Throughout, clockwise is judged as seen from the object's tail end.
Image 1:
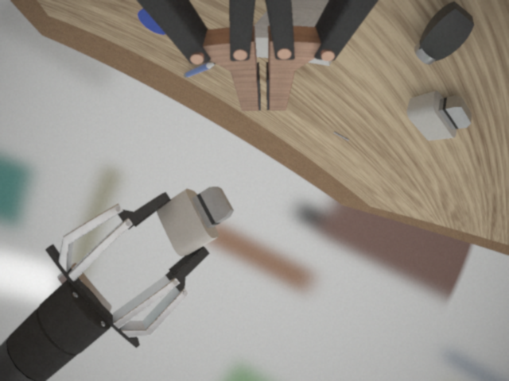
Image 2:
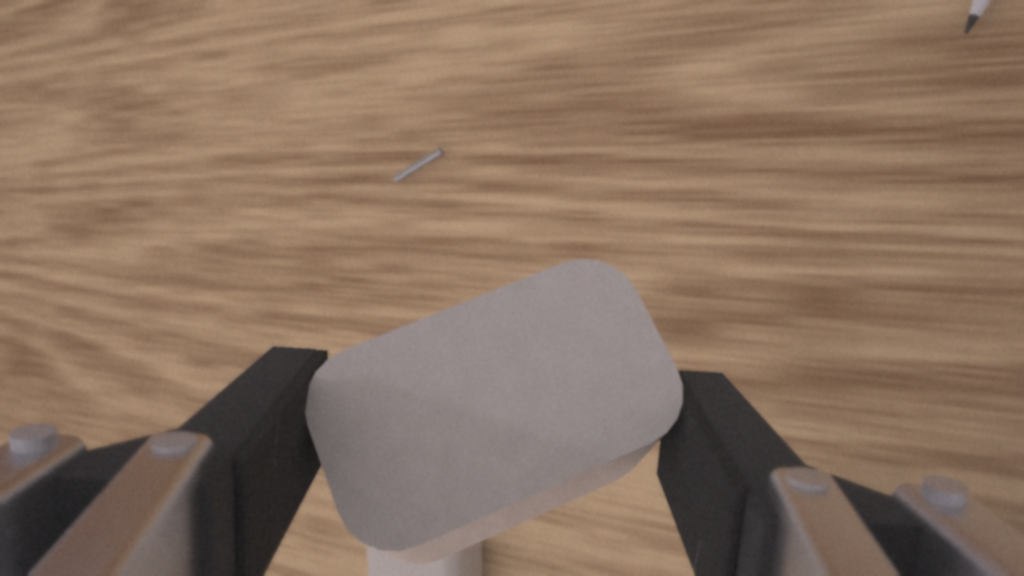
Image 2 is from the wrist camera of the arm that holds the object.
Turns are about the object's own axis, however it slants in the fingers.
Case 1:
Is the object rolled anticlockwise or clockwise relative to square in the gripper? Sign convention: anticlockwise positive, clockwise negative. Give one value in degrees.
26
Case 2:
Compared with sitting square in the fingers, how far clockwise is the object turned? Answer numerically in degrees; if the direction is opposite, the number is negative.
-26
